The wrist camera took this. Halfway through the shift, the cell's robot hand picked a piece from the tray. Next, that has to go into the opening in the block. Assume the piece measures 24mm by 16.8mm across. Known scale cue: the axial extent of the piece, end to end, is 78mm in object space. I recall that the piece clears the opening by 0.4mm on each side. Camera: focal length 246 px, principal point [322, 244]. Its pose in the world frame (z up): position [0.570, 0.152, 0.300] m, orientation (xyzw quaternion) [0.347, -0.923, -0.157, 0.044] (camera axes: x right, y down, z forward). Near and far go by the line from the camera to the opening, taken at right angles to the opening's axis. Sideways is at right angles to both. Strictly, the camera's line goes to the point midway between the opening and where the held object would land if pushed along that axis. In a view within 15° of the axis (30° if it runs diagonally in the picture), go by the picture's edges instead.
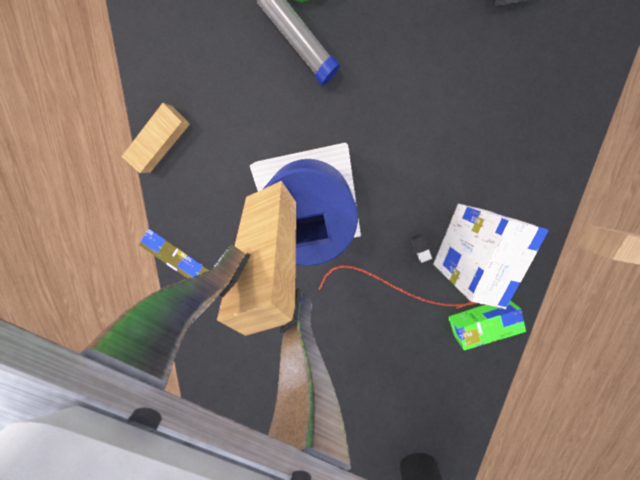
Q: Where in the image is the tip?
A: [271, 199]
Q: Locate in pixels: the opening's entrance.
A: [307, 231]
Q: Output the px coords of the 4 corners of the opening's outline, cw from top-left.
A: [285, 222], [323, 215], [328, 239], [292, 246]
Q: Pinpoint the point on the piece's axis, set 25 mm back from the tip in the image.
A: [268, 228]
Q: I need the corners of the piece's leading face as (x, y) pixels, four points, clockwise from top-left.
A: [246, 196], [281, 180], [296, 202], [263, 216]
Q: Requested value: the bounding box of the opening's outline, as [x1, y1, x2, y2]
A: [285, 215, 328, 246]
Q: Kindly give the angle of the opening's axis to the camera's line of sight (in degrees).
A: 24
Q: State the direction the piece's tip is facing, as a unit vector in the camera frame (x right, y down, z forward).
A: [-0.07, -0.73, 0.68]
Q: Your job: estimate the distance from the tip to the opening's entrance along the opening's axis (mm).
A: 4.0
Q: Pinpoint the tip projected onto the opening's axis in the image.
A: [307, 233]
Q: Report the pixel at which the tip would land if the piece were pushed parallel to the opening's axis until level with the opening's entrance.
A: [272, 197]
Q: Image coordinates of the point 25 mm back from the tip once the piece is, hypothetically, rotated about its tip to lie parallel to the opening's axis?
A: [262, 213]
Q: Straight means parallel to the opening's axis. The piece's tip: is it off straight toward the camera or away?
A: Toward, by 18°.
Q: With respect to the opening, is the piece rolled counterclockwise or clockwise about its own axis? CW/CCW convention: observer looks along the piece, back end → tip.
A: Counterclockwise
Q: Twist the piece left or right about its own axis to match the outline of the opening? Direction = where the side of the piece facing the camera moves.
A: Right
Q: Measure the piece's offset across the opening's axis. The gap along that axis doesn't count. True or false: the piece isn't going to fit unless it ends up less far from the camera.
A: False
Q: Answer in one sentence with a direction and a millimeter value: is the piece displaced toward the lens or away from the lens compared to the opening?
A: It is displaced 14.0 mm toward the lens.
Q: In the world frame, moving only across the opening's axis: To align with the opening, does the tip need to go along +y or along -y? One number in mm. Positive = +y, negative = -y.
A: 3.3
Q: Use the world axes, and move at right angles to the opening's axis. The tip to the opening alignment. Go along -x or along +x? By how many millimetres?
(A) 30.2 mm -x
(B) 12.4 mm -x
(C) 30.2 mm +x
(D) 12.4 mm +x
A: A
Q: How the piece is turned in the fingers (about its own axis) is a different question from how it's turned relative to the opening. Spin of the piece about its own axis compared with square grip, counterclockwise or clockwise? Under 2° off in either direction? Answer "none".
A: Clockwise
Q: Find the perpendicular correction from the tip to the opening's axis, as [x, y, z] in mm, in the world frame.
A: [-30.2, 3.3, -3.9]
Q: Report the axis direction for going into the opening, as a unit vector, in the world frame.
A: [0.12, -0.09, -0.99]
